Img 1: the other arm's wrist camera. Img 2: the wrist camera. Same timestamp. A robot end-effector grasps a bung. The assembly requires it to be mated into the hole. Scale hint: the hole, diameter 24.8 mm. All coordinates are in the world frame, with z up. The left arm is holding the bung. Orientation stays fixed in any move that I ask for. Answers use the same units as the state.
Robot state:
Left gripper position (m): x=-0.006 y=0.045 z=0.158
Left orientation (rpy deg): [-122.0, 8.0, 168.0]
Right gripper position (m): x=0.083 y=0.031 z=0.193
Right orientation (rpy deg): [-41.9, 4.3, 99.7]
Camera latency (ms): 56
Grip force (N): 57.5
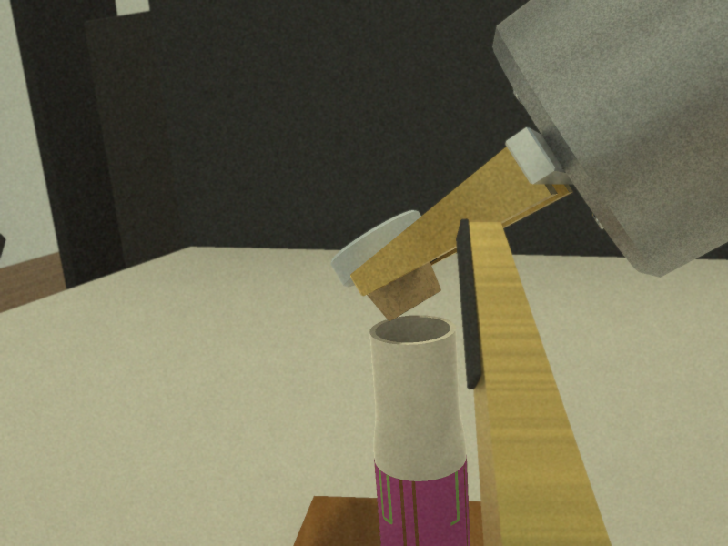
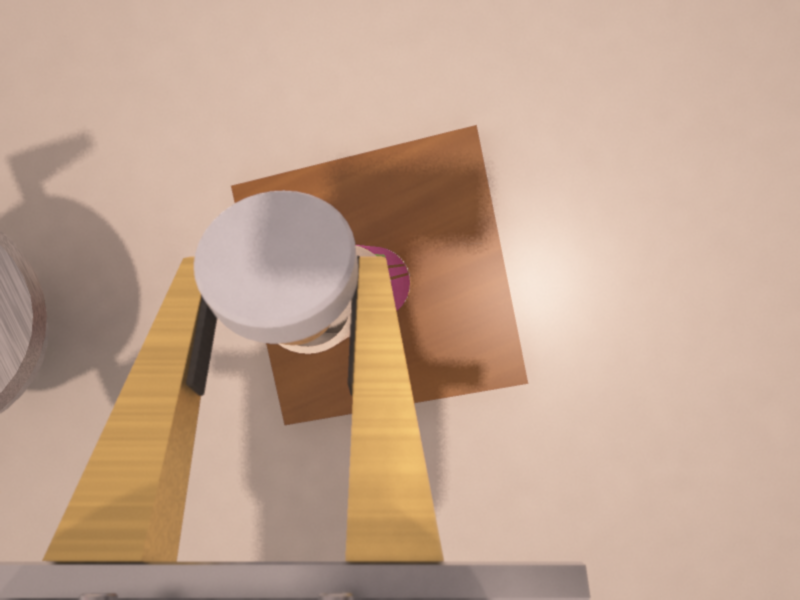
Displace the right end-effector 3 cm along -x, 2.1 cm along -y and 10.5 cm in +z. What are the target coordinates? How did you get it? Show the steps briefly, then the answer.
Now at x=0.083 y=0.031 z=0.193
Move by x=-0.030 y=-0.021 z=0.105
x: 0.083 - 0.030 = 0.053
y: 0.031 - 0.021 = 0.010
z: 0.193 + 0.105 = 0.298
Final answer: x=0.053 y=0.010 z=0.298
